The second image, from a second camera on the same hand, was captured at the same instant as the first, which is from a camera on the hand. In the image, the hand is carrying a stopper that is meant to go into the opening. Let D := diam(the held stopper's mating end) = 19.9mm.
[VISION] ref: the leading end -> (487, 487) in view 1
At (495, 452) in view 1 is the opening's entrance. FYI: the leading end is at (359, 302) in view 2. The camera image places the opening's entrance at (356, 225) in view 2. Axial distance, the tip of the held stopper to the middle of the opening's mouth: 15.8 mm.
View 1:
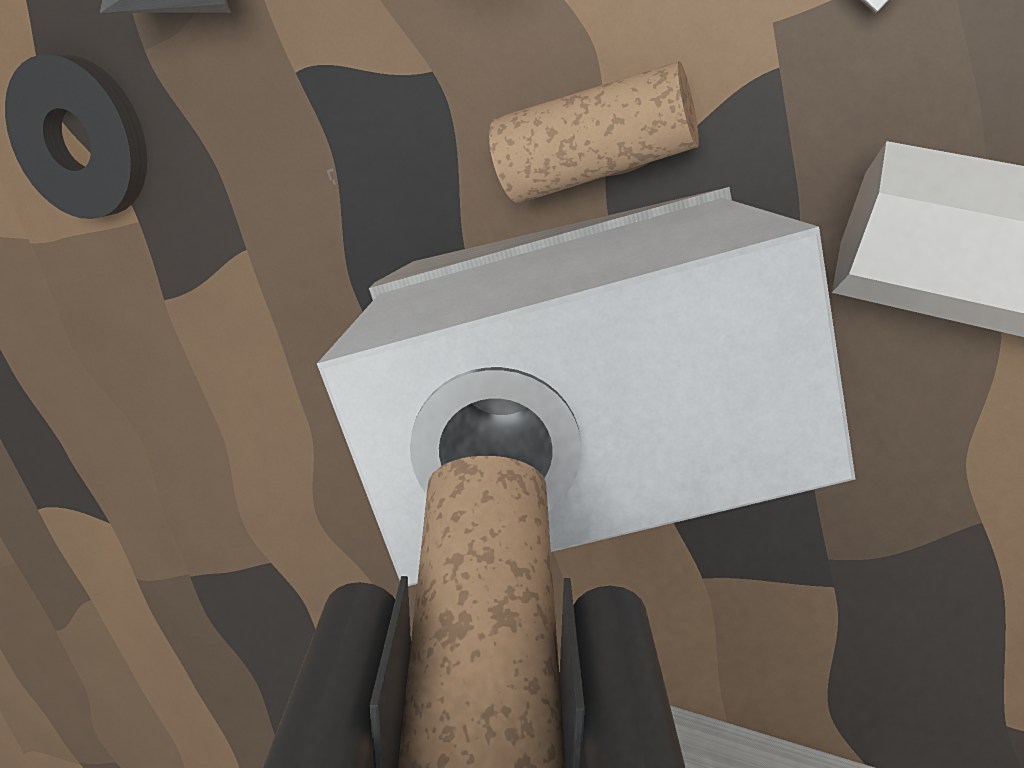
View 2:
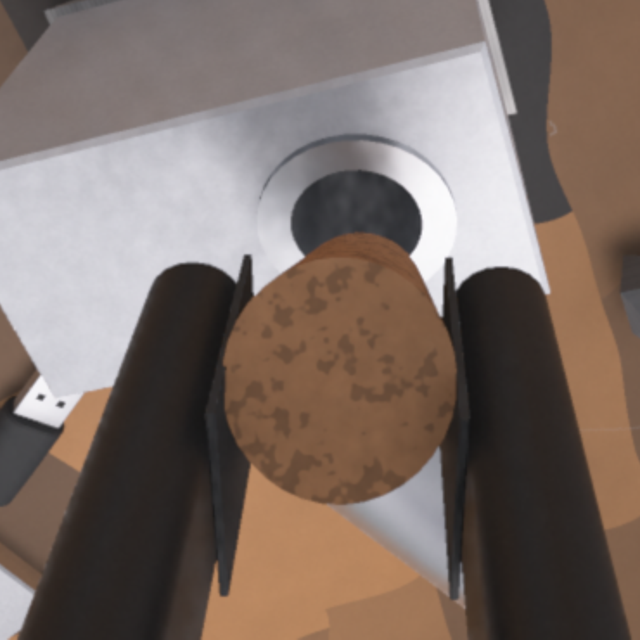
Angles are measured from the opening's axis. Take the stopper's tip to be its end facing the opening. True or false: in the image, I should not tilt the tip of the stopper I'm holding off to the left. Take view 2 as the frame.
False
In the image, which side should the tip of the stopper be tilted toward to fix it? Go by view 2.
Left
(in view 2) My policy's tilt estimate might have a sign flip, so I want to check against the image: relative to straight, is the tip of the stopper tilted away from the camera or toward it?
The tip is tilted away from the camera.
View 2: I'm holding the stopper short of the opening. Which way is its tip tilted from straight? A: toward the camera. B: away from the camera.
B
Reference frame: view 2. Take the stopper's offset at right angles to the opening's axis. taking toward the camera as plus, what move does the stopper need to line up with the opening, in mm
+0.9 mm
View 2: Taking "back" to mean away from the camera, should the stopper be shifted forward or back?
forward
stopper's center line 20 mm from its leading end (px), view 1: (484, 611)
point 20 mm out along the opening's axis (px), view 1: (491, 505)
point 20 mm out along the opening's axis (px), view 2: (352, 318)
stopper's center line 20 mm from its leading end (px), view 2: (352, 328)
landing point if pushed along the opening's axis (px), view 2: (362, 230)
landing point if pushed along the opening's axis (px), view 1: (490, 447)
